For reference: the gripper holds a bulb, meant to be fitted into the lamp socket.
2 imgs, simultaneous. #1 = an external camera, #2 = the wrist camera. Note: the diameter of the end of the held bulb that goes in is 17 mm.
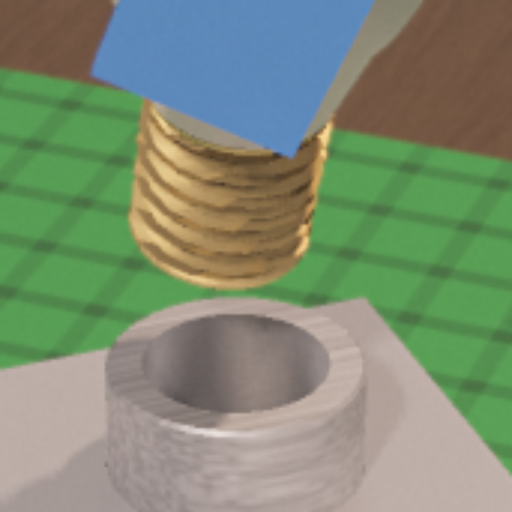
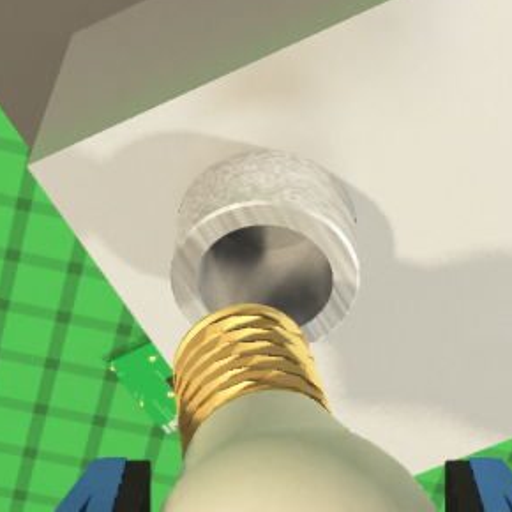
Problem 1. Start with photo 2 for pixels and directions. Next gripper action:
Tilt the bulb's rear end 11° to the left and 9° further from the camera, pivoting on its leading end. Move the bulb 2.5 mm to the right and 2.0 mm nearer to the camera. Then guide it straight in.
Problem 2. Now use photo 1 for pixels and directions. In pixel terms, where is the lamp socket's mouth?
x=236, y=362
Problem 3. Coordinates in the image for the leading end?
x=218, y=231
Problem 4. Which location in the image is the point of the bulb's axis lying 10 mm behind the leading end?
x=231, y=147
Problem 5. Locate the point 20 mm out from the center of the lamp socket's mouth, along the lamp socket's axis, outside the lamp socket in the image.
x=236, y=170
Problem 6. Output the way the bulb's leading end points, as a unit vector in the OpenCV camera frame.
[-0.14, 0.66, 0.74]
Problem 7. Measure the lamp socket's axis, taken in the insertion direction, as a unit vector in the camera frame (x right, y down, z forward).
[-0.02, 0.80, 0.60]
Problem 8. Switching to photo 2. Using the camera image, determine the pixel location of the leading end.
x=240, y=362
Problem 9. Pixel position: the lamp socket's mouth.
x=265, y=281
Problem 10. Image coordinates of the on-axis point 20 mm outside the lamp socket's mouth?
x=260, y=401
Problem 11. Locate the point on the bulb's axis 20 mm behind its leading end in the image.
x=268, y=480
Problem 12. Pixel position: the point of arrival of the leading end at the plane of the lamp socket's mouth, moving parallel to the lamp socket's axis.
x=244, y=292
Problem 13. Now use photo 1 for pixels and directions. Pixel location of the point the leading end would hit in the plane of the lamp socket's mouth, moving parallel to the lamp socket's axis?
x=219, y=346
